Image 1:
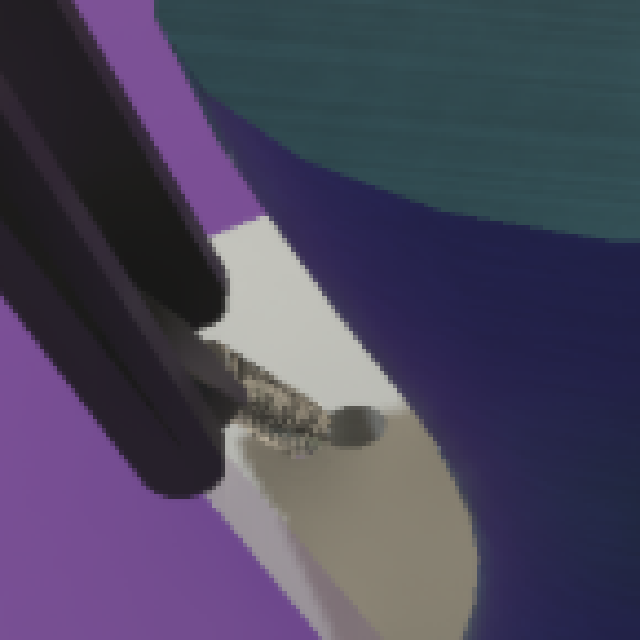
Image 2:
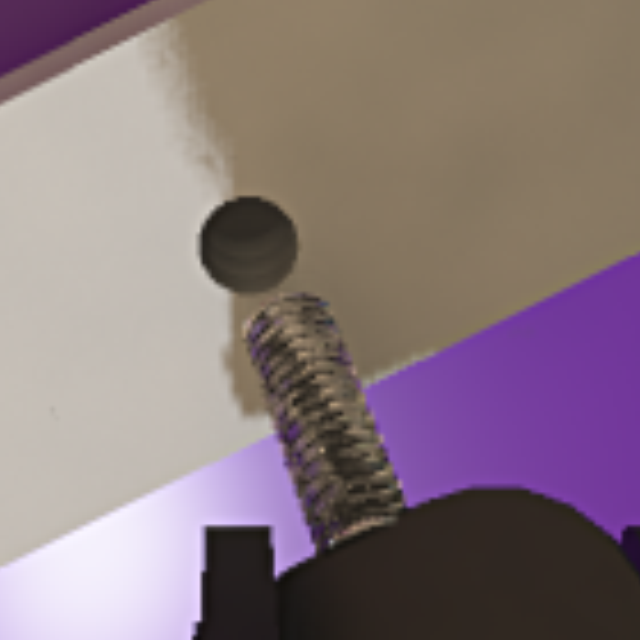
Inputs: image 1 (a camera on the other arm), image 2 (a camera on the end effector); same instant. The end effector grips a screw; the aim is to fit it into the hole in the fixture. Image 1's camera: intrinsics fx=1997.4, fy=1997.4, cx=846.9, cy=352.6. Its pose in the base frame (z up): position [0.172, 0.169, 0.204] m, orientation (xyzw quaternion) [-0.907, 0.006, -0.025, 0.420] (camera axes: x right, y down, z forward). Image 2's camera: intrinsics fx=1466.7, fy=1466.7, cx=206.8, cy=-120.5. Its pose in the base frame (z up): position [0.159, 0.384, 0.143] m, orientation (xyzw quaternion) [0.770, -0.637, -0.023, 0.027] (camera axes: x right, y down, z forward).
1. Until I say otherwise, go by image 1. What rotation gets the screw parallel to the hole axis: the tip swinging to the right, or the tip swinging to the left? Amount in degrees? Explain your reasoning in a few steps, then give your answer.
Tip at [309, 433]
20 mm back along its center line: [210, 372]
If it were straight, that would be at [288, 317]
The difference has a component of 86.1 px to the left
At about 8.23 px/mm, that's 86.1 / 8.23 = 10.5 mm
Its tail end leans asin(10.5 / 20) = 32° that way, so its tip points to the right
Final answer: left, 32°

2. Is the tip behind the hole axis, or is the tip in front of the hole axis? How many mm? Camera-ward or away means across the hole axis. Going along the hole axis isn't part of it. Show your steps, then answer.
Image 1: tip at [309, 433], hole at [354, 426]
Image 2: tip at [285, 320], hole at [248, 245]
Let g be the gap along the axis, d the offset away from image 1's camera, and s the offset to the right in image 1
s ≈ -5.9 mm
In image 1 it looks 0.1 mm out along the axis: 0.75 g + 0.66 d + 0.01 s = 0.1
In image 2 it looks 2.6 mm across the axis (right is positive): -1.0 d = 2.6
Solving: g = 2.5 mm, d = -2.6 mm
Final answer: in front, 2.6 mm

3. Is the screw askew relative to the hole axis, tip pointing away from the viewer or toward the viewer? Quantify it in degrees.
away, 14°

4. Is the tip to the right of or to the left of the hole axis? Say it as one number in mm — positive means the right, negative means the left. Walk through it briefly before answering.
Tip at [309, 433], hole at [354, 426]
Gap along the axis ≈ 2.6 mm
Pushed straight in, it lands at [311, 447]
Its miss has a component of 45.3 px to the left
Scale that way ≈ 7.62 px/mm
Offset = 45.3 / 7.62 = 5.9 mm
Final answer: -5.9
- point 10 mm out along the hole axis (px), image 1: [345, 371]
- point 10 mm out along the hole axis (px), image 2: [252, 285]
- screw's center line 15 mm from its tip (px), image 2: [342, 474]
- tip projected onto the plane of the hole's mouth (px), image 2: [284, 309]

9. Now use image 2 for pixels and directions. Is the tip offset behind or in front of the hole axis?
behind
